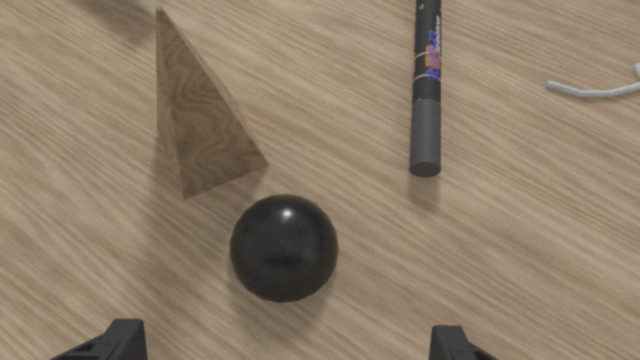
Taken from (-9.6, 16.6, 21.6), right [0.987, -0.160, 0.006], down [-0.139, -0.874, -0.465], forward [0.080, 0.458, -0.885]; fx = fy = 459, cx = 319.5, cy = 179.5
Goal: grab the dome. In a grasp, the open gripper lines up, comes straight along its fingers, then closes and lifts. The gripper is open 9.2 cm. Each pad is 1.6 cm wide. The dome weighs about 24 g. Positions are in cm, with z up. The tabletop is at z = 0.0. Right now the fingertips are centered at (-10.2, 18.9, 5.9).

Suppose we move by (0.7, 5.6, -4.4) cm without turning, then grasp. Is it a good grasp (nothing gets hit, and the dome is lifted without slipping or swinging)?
Yes
